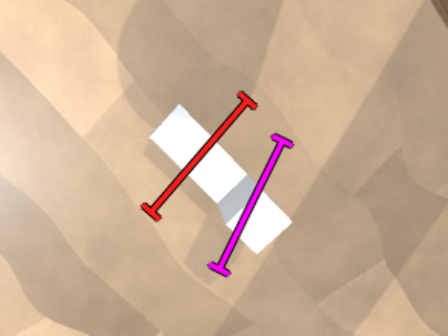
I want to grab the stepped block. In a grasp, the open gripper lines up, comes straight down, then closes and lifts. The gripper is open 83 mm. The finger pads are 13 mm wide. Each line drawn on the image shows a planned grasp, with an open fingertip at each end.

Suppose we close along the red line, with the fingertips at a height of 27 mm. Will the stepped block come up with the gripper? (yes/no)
no
